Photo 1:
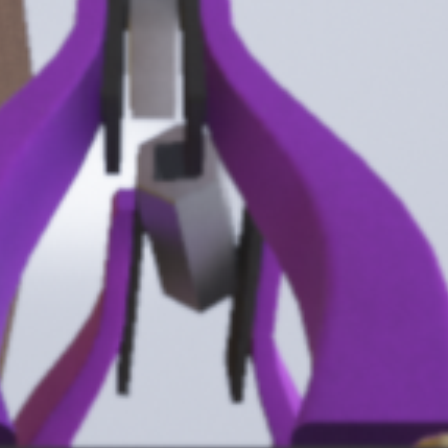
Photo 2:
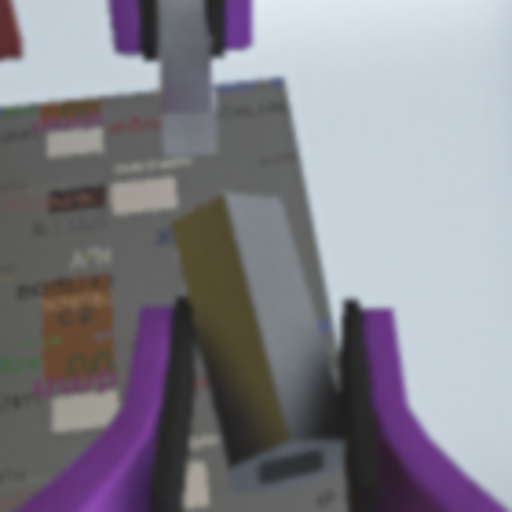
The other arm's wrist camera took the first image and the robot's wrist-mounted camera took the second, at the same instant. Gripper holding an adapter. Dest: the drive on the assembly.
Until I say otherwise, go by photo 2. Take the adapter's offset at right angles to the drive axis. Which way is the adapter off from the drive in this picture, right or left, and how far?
Right, 3 mm
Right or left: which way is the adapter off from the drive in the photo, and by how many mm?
Right, 3 mm
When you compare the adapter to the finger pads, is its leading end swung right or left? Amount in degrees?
Left, 14.1°
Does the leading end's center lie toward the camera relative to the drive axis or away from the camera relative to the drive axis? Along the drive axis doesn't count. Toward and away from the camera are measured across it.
Away
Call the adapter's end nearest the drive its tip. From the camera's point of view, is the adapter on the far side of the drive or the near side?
The far side
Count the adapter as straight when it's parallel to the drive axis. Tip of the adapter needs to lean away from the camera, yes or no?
Yes
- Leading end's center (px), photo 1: [176, 160]
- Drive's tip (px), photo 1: [153, 105]
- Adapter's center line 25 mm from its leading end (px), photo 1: [197, 258]
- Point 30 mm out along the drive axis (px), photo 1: [153, 268]
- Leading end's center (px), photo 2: [226, 225]
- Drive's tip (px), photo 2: [190, 134]
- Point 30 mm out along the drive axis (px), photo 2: [205, 336]
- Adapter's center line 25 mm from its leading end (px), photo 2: [280, 429]
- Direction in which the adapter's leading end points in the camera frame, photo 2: [-0.25, -0.86, 0.45]
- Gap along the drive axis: 12 mm
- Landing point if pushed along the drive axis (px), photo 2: [219, 151]
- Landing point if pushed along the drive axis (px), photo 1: [177, 91]
